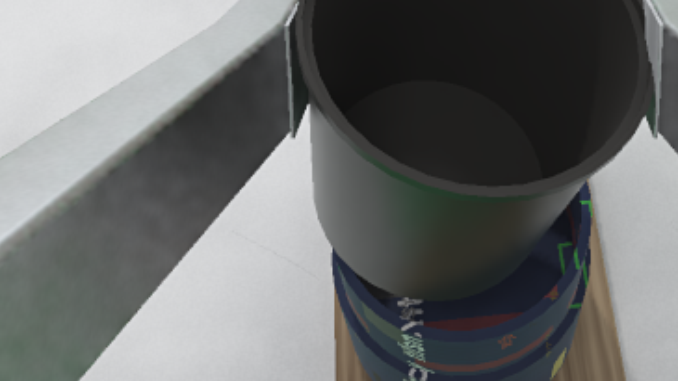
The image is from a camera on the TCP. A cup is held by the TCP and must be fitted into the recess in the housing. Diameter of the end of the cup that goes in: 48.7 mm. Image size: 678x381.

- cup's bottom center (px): x=431, y=181
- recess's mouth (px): x=460, y=204
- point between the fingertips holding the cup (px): x=474, y=38
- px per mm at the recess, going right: 4.7
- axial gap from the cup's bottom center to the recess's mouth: 7.9 mm
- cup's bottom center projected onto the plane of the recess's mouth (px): x=433, y=197
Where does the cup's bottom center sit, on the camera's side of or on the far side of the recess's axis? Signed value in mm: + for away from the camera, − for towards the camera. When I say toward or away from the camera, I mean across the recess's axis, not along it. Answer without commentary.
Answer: 2.0
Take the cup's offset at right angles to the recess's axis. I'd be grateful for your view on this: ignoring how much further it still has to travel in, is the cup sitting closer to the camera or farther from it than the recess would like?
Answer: farther
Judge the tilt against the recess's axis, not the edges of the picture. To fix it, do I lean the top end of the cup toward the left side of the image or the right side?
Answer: Left side
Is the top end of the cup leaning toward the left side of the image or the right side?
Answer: Right side
